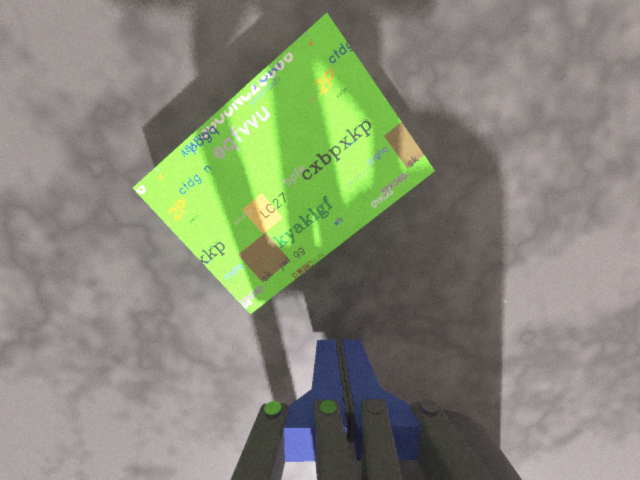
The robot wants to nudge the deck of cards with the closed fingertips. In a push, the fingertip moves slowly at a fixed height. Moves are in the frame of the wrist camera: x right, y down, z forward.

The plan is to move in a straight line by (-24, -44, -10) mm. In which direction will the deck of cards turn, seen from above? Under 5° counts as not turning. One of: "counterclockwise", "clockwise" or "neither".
clockwise

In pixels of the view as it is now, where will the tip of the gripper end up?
(276, 246)

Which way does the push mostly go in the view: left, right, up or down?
up

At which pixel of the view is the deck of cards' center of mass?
(287, 179)
